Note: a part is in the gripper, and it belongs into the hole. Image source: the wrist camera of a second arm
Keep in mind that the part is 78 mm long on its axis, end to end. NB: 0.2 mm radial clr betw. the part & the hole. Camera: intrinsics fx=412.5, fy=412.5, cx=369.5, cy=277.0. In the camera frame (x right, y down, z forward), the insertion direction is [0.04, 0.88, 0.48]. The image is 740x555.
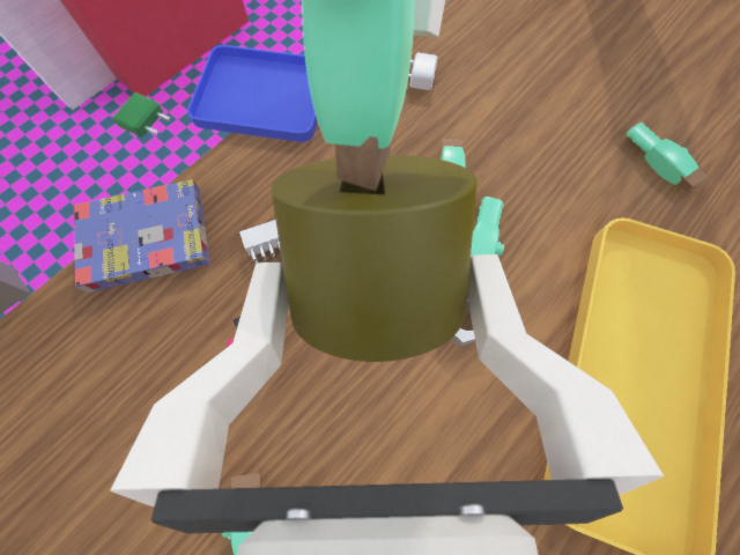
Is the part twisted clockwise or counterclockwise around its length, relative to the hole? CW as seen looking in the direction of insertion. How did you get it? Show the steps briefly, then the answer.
Across its tip, its midline runs from [344, 167] to [382, 171]
Matched to the hole, that would run from [343, 169] to [382, 169]
So it's rolled about 12° clockwise
=> Clockwise

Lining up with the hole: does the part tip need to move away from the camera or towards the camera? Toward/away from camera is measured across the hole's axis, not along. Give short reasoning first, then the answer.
Tip at [363, 169], hole at [362, 183]
Gap along the axis ≈ 3.3 mm
Pushed straight in, it lands at [363, 181]
Its miss has a component of 2.0 px away from the camera
Scale that way ≈ 1.04 px/mm
Offset = 2.0 / 1.04 = 1.9 mm
=> Towards

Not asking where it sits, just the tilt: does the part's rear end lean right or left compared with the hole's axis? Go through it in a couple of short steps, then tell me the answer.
Tip at [363, 169]
30 mm back along its center line: [362, 45]
If it were straight, that would be at [357, 40]
The difference has a component of 4.2 px right
At about 4.45 px/mm, that's 4.2 / 4.45 = 0.9 mm
Its rear end leans asin(0.9 / 30) = 2° that way, so its tip points left
=> Right

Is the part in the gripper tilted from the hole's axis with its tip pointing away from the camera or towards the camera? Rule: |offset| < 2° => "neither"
Away
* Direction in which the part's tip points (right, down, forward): [0.00, 0.72, 0.69]
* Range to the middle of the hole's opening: 11.3 cm
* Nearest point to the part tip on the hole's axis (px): [361, 171]
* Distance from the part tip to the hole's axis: 1.9 mm
